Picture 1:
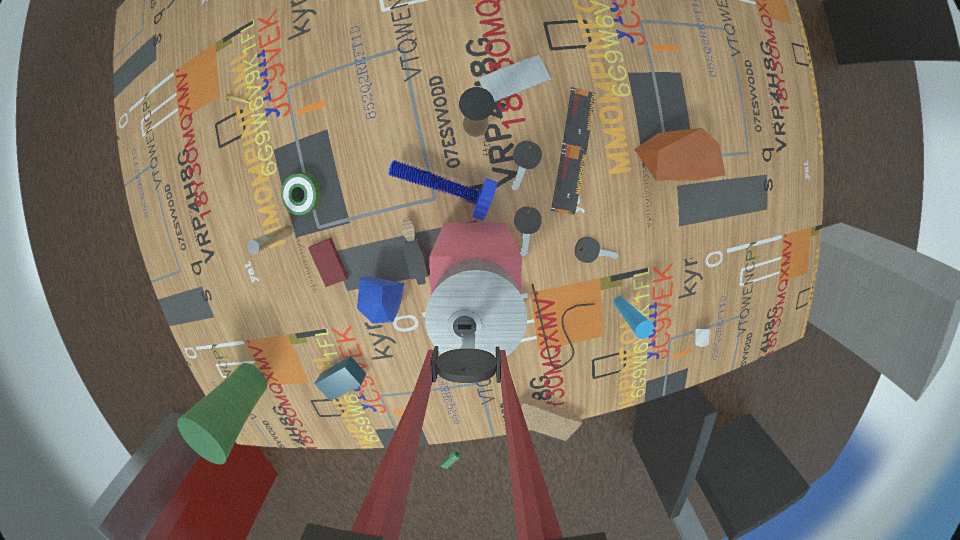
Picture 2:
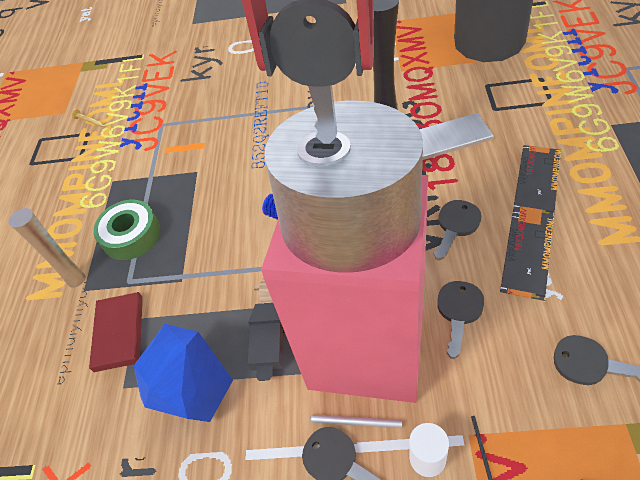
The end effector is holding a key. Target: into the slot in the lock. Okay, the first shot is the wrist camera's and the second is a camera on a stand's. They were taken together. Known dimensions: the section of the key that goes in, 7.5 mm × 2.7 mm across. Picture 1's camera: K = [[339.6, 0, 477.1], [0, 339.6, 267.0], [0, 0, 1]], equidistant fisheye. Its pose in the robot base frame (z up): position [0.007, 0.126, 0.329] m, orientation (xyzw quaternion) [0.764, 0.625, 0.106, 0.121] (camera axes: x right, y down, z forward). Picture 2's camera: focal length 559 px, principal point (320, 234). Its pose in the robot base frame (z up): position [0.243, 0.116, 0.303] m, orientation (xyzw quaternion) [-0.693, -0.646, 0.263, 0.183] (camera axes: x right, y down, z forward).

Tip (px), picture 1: (468, 333)
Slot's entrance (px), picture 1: (464, 326)
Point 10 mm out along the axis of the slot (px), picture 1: (464, 333)
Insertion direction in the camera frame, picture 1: [-0.01, -0.19, 0.98]
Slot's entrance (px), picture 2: (323, 146)
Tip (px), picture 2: (327, 141)
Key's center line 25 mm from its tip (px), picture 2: (318, 78)
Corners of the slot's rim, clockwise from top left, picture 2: (314, 143), (334, 144), (333, 149), (312, 148)
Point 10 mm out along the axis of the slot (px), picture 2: (320, 123)
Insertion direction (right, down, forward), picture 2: [0.10, 0.69, 0.71]
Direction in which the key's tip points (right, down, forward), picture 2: [0.12, 0.69, 0.71]
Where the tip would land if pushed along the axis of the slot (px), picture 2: (328, 150)
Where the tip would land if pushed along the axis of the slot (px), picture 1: (468, 331)
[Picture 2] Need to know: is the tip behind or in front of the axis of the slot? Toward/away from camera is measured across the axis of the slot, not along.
In front
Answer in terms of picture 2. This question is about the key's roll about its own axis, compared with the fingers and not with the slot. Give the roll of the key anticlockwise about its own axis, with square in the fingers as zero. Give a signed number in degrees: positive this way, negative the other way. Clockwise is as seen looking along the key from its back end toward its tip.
0
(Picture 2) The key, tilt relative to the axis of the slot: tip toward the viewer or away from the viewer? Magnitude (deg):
0 degrees
